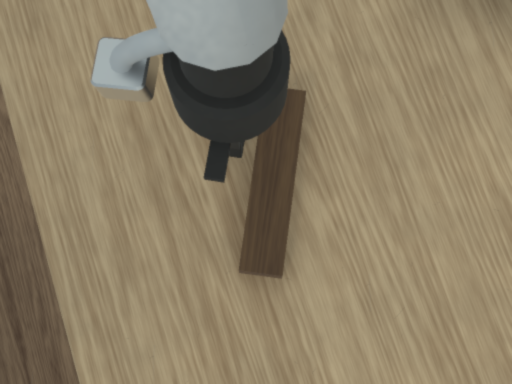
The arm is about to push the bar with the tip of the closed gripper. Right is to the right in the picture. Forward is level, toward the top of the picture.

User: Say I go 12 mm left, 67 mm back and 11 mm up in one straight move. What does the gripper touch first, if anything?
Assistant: Nothing
